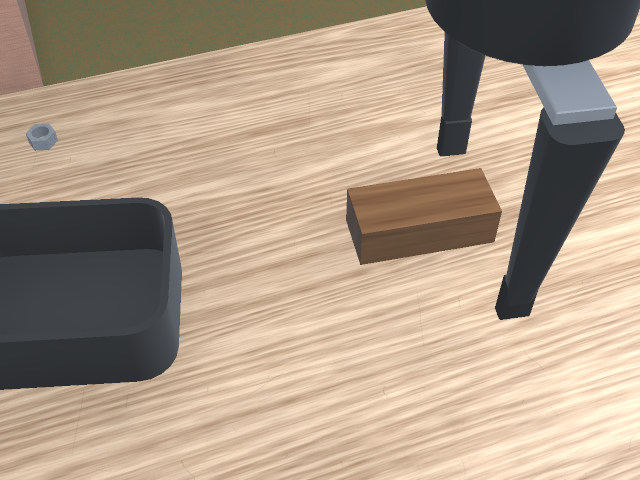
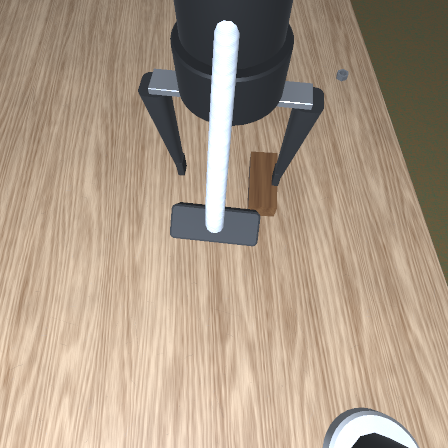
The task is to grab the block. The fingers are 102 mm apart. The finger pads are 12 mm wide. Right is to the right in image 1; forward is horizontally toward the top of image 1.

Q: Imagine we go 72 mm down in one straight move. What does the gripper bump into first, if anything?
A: The block
